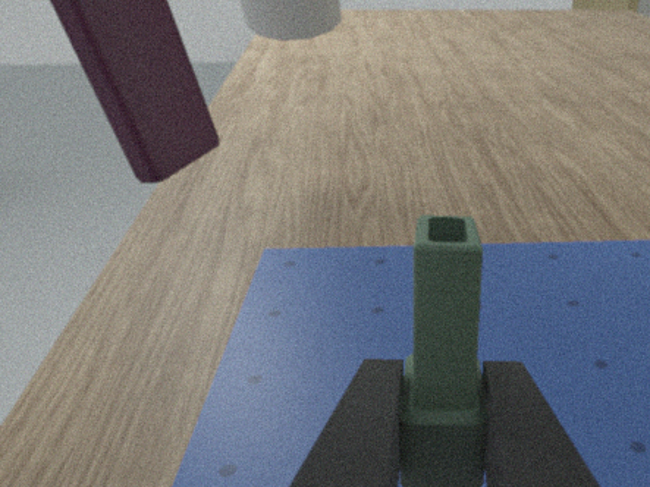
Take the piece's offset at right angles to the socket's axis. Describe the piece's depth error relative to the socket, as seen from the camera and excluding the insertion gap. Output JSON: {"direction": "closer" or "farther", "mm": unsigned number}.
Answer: {"direction": "farther", "mm": 8.1}
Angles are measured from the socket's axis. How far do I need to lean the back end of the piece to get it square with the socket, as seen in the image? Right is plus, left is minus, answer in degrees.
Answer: 12°
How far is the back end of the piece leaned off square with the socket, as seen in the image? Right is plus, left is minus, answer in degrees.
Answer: -12°
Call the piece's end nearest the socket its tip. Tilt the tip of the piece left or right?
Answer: Left
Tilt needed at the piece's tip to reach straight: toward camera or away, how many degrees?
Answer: Toward, 12°
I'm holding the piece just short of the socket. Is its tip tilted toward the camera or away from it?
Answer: Away from the camera.
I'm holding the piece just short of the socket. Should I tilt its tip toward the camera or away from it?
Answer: Toward the camera.
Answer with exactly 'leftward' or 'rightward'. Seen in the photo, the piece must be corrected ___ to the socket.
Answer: rightward
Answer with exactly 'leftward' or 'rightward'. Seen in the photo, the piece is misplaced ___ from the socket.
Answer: leftward
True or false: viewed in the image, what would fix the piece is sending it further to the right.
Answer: True
